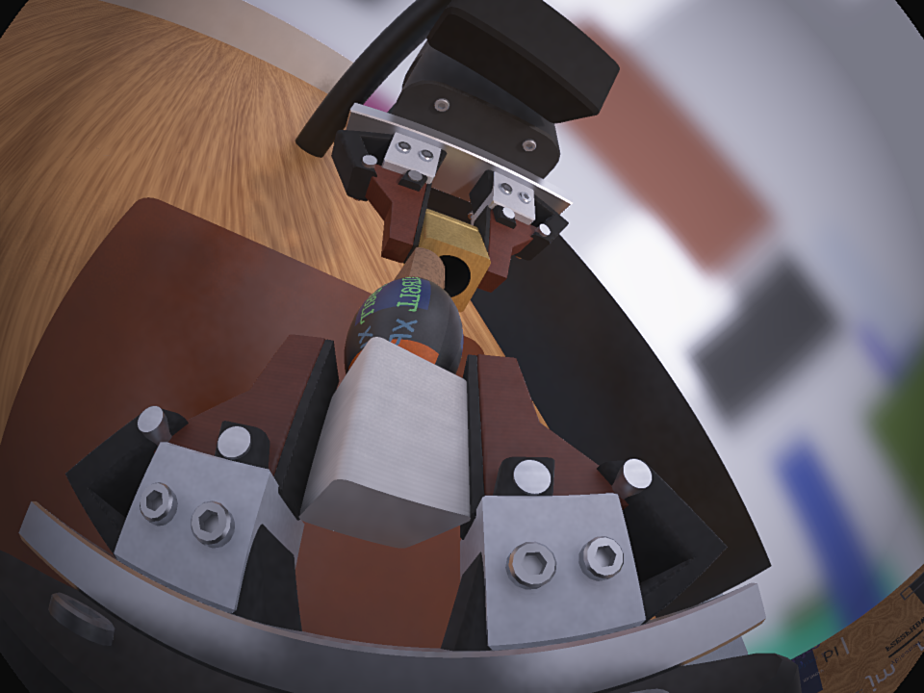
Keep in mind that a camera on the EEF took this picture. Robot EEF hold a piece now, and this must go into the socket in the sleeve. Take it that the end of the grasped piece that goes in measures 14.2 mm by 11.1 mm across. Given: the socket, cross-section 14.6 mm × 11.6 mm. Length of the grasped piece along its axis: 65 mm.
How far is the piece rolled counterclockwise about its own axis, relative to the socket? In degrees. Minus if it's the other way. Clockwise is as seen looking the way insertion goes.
-11.0
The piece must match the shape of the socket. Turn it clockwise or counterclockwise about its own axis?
counterclockwise
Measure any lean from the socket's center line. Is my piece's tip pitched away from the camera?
Yes.
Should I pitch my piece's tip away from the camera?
No.
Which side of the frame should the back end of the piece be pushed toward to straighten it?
Right
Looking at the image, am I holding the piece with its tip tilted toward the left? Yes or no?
No
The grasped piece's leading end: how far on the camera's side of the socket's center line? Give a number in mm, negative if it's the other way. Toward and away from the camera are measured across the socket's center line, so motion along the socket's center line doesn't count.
6
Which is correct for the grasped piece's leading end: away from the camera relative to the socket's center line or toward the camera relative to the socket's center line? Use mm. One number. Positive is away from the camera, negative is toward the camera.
-6
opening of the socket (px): (445, 277)
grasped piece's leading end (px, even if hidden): (417, 270)
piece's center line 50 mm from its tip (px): (389, 432)
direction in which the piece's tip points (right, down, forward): [-0.01, -0.65, 0.76]
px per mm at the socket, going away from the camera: 3.0
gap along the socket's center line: 6 mm
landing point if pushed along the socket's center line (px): (417, 260)
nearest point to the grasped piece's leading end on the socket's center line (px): (447, 288)
